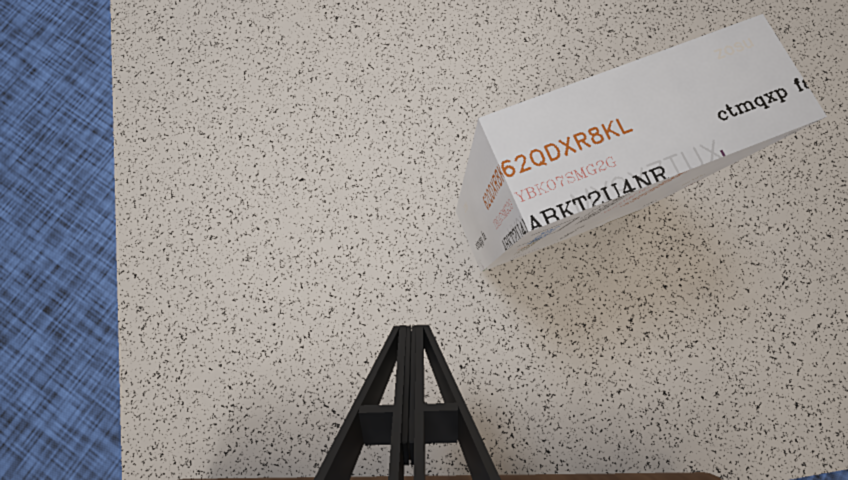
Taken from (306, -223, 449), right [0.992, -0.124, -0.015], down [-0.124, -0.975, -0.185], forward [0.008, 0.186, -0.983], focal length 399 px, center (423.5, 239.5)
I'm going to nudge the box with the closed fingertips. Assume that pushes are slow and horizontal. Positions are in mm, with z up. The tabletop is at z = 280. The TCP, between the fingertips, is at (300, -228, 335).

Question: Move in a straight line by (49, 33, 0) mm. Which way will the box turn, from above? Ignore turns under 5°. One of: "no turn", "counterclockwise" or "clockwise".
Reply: no turn

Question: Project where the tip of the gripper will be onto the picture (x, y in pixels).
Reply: (563, 200)
